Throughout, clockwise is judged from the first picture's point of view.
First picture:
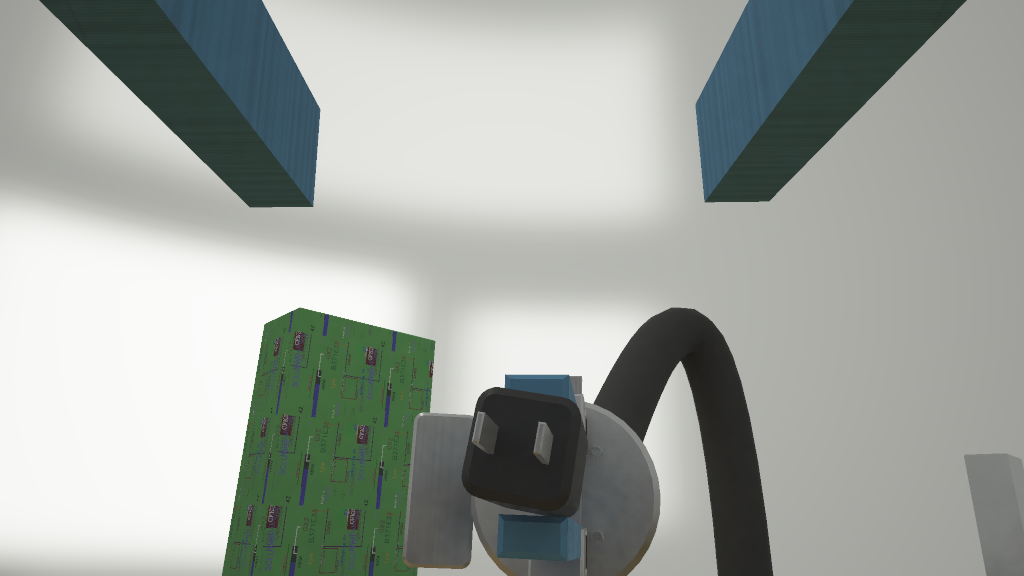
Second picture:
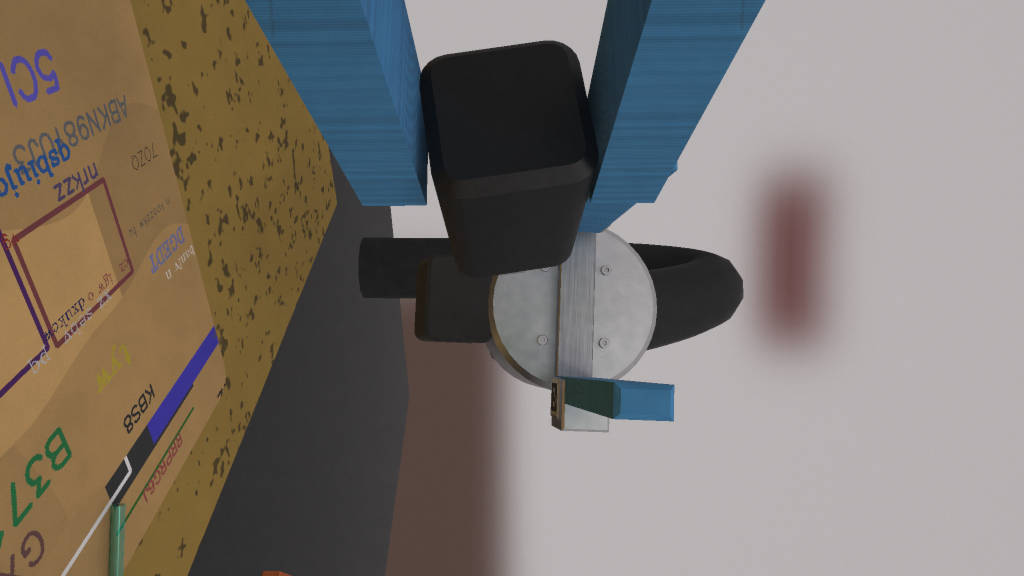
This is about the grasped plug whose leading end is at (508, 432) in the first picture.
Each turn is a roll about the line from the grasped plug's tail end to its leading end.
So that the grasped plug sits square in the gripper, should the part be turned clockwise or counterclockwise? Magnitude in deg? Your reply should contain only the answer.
counterclockwise, 8 degrees
